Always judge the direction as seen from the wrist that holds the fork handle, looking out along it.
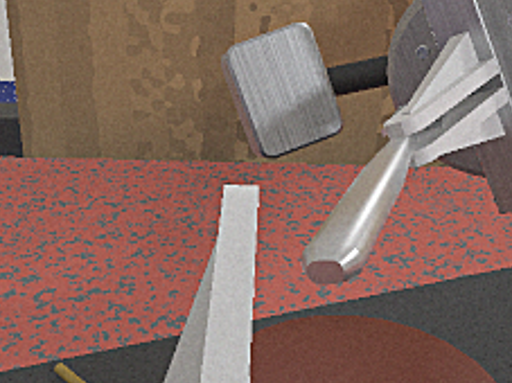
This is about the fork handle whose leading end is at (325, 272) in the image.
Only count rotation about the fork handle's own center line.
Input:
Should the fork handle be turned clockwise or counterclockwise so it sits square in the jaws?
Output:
clockwise
